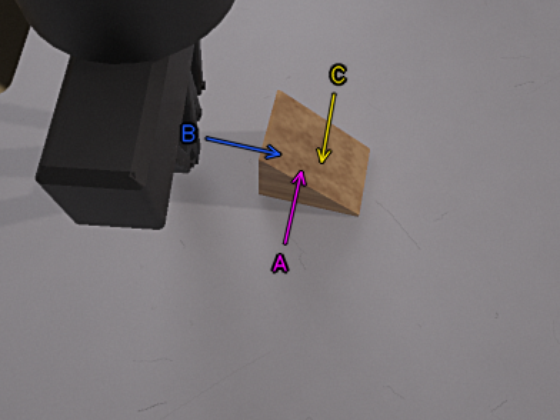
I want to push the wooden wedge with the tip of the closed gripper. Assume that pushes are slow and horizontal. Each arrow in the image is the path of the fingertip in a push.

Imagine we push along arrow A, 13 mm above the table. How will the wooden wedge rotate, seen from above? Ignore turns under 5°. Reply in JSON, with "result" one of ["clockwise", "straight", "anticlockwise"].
{"result": "straight"}
